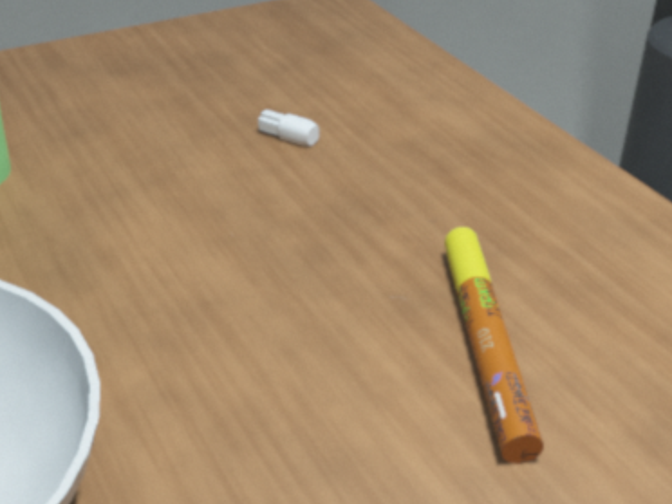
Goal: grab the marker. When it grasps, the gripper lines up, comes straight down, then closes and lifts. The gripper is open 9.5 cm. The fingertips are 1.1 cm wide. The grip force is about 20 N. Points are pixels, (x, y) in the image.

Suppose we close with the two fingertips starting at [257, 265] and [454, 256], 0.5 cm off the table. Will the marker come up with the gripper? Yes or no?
No
